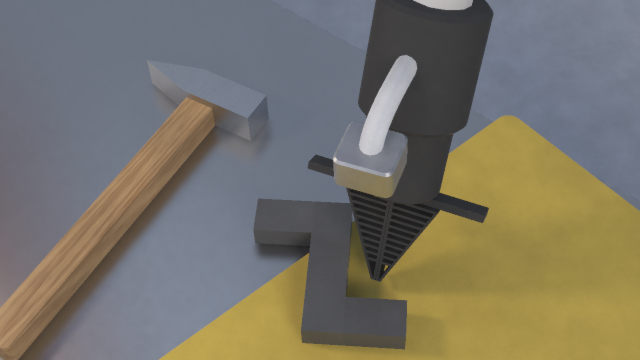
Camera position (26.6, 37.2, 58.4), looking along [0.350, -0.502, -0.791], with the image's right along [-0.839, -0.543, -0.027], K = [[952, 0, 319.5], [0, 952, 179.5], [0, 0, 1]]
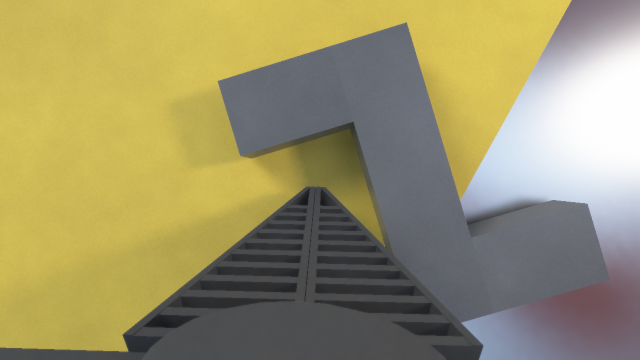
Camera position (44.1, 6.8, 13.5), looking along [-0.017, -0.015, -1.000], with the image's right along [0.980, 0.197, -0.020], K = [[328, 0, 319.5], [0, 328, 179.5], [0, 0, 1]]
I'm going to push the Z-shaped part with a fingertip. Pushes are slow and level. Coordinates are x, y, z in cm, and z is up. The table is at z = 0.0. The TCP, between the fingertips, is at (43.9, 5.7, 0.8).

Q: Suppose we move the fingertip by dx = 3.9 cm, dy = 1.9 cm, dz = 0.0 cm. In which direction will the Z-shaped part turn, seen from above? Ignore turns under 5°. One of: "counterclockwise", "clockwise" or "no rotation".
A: no rotation

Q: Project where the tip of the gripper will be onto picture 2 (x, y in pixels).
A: (424, 172)
